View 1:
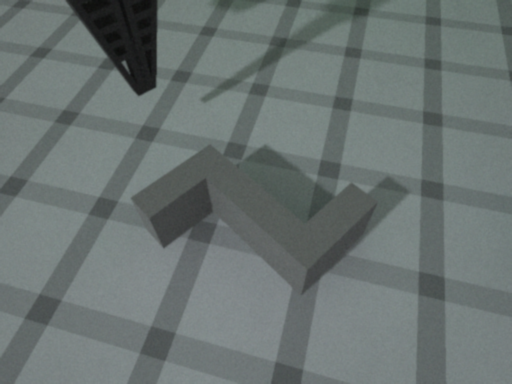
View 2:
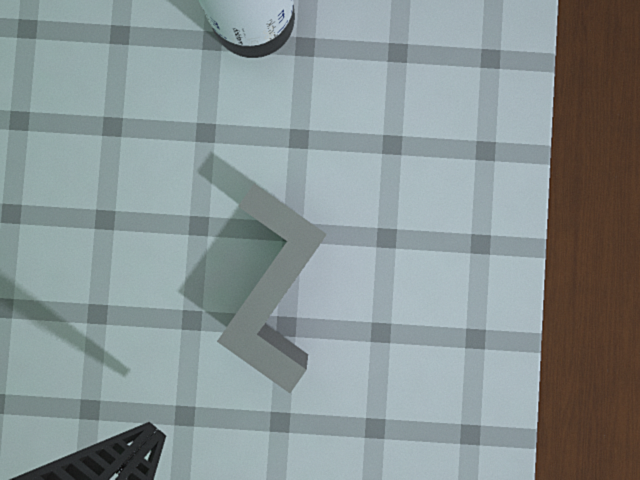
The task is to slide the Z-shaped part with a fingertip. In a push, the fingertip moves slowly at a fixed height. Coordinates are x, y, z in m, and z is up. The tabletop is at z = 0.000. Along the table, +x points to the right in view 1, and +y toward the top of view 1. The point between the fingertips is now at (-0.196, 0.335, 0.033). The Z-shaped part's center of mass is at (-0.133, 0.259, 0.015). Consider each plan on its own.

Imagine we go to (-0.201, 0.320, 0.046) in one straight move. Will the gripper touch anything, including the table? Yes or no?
No

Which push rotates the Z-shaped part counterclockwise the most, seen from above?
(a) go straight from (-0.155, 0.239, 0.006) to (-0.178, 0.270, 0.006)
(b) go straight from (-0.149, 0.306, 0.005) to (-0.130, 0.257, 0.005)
(b)

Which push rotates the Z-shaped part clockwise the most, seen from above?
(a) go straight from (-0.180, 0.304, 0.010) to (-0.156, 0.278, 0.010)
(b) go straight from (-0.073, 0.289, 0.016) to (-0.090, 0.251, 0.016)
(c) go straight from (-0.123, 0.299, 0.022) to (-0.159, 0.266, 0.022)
(b)

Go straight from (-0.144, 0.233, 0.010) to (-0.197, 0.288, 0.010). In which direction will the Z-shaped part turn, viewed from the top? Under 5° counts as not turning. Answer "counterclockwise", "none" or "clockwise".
clockwise

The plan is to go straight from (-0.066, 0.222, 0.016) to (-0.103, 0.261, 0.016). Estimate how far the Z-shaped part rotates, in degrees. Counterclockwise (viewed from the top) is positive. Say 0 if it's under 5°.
9

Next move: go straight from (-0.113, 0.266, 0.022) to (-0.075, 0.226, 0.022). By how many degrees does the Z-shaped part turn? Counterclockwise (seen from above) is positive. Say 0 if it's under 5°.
-13

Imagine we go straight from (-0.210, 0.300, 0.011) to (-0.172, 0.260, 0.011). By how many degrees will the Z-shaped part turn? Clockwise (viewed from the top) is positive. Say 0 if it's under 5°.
-7

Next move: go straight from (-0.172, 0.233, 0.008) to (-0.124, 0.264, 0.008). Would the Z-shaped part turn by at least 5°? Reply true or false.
false

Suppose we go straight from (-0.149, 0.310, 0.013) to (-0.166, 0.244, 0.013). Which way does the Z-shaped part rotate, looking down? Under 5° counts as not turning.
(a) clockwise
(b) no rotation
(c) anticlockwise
c

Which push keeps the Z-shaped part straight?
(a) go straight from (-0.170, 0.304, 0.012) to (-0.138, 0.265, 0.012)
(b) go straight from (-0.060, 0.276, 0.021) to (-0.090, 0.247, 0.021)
(a)
